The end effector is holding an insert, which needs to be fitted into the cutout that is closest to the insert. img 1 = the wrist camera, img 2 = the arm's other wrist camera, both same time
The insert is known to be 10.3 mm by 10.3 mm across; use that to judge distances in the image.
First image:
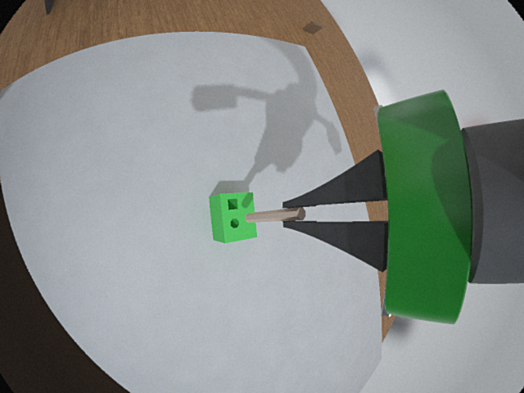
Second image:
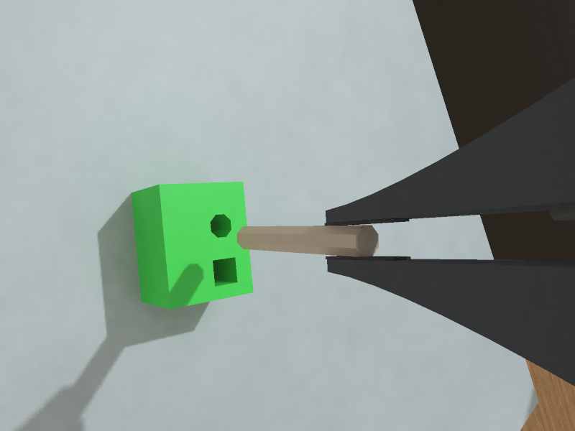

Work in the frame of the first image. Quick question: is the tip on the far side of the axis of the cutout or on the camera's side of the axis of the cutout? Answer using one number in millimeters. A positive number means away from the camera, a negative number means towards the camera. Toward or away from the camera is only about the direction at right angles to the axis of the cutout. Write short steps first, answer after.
The first image: tip at (249, 217), cutout at (234, 223)
The second image: tip at (246, 237), cutout at (221, 225)
Let g be the gap along the axis, d the offset away from the first image's camera, and s the offset downward in the first image
s ≈ -6.8 mm
In the first image it looks 15.4 mm out along the axis: 0.46 g + 0.89 d + 0.03 s = 15.4
In the second image it looks 11.0 mm out along the axis: 0.48 g - 0.87 d + 0.11 s = 11.0
Solving: g = 29.0 mm, d = 2.5 mm
So: 2.5
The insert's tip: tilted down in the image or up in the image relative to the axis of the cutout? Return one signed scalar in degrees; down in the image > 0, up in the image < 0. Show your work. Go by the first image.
Tip at (249, 217)
50 mm back along its center line: (279, 215)
If it were straight, that would be at (278, 217)
The difference has a component of 2.2 px up in the image
At about 1.12 px/mm, that's 2.2 / 1.12 = 2.0 mm
Its back end leans asin(2.0 / 50) = 2° that way, so its tip points down in the image
So: 2
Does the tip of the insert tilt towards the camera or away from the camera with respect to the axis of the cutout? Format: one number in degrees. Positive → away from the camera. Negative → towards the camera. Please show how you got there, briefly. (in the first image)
If it were straight, the insert would be seen about 31° from end-on
It's seen about 33° from end-on
Its back end leans 33 - 31 = 2° away from the camera, so its tip points towards the camera
So: -2
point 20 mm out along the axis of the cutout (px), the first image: (242, 223)
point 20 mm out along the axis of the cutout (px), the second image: (241, 224)
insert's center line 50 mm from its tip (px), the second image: (315, 239)
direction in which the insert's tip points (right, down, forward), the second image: [-0.58, 0.02, 0.81]
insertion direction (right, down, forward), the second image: [-0.60, 0.06, 0.80]
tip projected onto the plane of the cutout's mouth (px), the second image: (216, 239)
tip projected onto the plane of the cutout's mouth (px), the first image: (236, 217)
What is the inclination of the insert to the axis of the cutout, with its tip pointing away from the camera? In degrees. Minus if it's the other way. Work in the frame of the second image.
1
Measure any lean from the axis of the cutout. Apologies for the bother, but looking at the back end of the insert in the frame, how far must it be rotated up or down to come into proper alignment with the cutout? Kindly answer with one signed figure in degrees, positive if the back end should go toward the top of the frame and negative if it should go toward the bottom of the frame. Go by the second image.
+2°
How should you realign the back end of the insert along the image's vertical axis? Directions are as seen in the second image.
Tilt it up
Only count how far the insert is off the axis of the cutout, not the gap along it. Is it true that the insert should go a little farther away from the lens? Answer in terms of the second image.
Yes
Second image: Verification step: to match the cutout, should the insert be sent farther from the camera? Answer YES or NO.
YES
